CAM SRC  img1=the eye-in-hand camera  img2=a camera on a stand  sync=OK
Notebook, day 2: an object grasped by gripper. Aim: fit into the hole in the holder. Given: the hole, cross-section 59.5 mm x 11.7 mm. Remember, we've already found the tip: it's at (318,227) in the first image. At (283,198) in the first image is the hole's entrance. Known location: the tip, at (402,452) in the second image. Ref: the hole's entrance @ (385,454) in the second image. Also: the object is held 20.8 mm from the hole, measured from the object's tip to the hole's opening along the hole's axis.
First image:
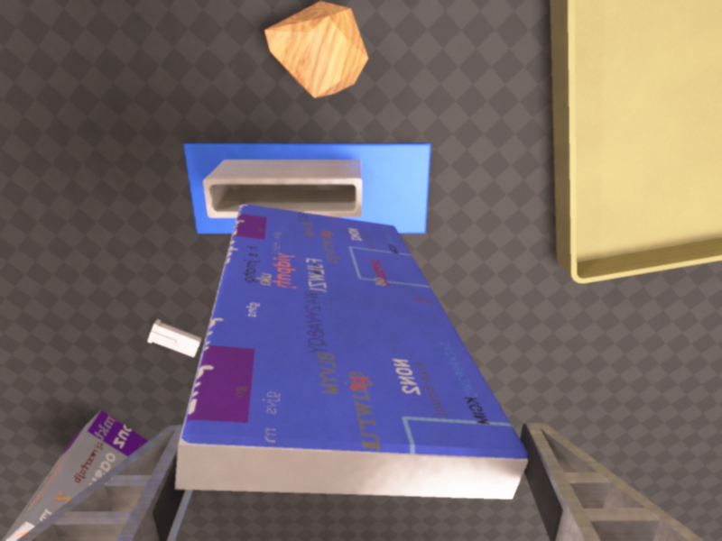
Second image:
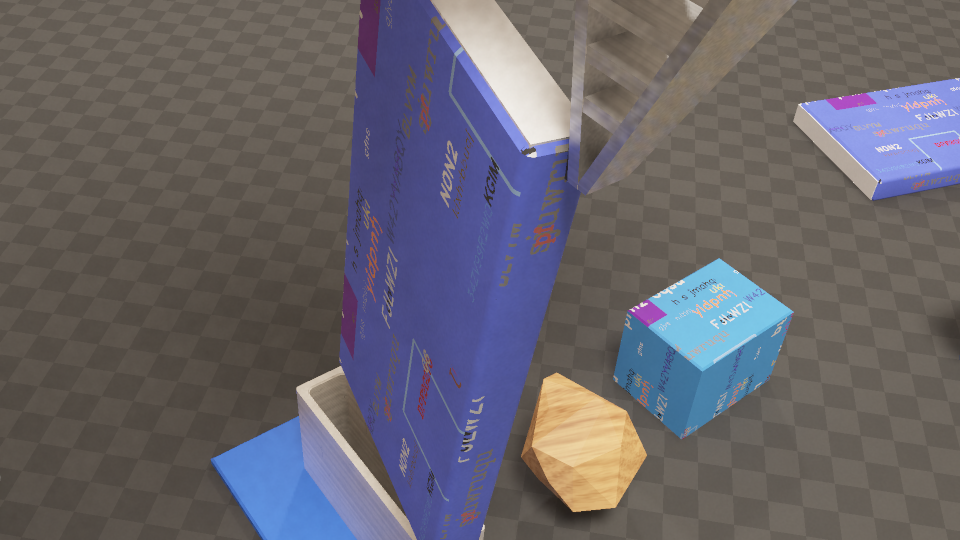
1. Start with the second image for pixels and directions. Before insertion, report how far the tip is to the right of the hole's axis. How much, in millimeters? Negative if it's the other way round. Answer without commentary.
4
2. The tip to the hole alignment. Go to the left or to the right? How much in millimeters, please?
4 mm left
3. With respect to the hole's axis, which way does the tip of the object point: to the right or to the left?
Left
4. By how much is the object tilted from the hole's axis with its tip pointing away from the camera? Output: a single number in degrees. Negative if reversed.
6
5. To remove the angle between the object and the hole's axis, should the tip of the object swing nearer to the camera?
Yes
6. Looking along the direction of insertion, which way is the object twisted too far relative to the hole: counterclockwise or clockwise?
clockwise
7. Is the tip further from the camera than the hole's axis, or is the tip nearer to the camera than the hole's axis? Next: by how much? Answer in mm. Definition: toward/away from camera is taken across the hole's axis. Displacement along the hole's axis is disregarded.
16 mm nearer
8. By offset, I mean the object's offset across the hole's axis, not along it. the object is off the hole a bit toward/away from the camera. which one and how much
toward, 16 mm
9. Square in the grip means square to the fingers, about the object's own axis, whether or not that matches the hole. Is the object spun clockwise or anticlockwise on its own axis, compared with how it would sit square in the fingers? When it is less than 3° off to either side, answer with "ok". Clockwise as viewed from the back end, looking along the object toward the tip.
Clockwise
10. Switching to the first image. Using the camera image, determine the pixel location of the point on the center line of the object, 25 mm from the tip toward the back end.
(323,253)
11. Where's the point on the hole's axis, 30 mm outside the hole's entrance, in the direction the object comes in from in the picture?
(272,223)
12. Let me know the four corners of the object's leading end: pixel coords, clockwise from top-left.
(241,204), (394,226), (389,248), (239,228)
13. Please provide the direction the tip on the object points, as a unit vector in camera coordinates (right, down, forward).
[-0.14, -0.42, 0.90]
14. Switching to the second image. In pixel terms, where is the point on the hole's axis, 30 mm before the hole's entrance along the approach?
(384,374)
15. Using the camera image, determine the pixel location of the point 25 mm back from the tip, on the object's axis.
(412,389)
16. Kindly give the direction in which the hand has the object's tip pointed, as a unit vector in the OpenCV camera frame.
[-0.14, 0.66, 0.74]
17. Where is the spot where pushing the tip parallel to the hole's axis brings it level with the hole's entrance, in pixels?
(402,505)
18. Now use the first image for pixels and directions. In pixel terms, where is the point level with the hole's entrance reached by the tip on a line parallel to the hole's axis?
(321,209)
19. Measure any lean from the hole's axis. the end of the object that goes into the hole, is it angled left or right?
left
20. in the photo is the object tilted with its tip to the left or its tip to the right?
left
